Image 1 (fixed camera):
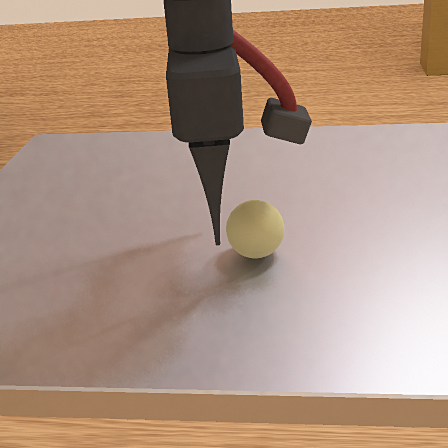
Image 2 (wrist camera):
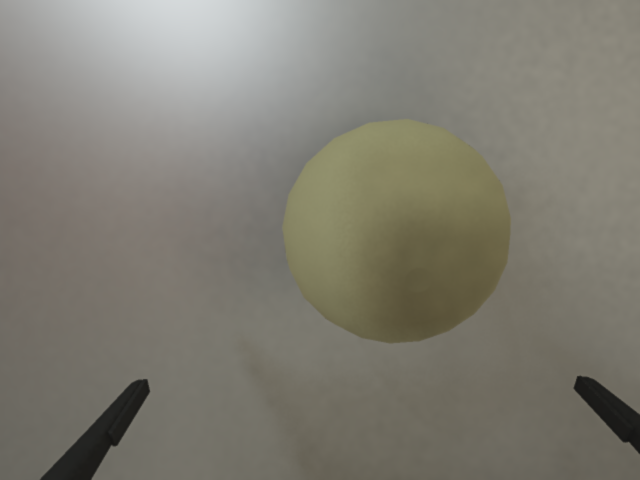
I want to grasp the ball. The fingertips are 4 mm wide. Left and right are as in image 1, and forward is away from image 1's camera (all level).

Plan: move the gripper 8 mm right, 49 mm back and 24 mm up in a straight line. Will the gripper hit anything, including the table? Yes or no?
No
